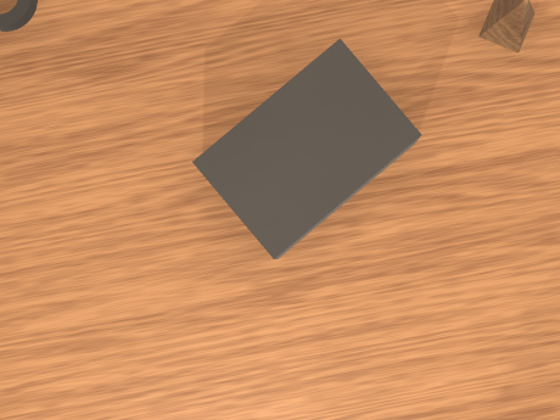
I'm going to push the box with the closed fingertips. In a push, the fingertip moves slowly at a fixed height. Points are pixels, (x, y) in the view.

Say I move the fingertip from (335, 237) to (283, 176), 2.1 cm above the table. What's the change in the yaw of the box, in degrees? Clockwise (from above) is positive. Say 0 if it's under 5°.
25
